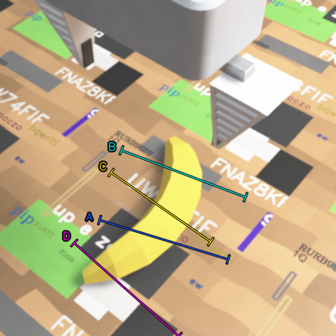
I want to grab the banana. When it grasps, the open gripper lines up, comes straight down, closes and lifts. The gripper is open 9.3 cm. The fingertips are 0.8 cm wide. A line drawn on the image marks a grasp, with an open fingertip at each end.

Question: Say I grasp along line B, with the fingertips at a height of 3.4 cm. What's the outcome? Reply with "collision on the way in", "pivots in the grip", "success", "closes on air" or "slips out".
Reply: closes on air
